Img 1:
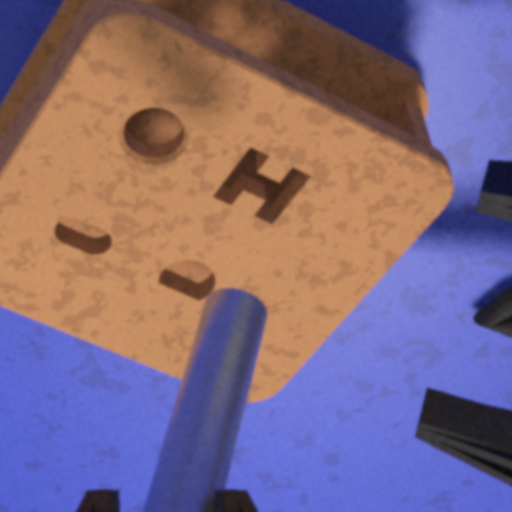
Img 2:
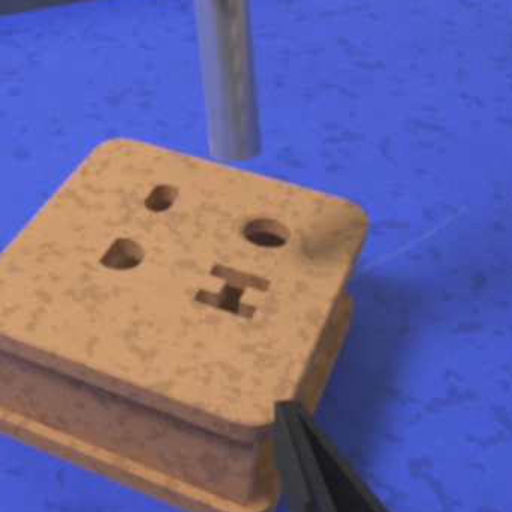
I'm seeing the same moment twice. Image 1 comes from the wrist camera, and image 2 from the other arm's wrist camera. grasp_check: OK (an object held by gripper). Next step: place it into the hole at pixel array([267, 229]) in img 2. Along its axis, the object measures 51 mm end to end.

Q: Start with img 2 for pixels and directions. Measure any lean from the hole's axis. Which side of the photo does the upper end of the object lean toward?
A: The left.

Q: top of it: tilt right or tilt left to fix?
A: right

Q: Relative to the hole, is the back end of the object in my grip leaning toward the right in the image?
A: No

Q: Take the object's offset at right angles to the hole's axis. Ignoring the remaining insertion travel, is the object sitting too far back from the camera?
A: No.

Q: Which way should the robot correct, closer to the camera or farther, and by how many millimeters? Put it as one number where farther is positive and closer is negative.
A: +12.2 mm

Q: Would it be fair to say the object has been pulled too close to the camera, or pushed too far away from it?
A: pulled

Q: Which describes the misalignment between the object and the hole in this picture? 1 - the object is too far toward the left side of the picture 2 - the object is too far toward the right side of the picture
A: 1

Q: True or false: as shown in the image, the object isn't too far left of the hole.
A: False

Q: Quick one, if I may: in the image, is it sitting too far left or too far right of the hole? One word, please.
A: left

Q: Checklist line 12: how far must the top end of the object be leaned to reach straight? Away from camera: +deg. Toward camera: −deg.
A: -12°

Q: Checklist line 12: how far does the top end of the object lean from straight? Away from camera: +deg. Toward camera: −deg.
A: 12°

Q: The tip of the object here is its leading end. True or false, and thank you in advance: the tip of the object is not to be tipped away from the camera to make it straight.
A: False
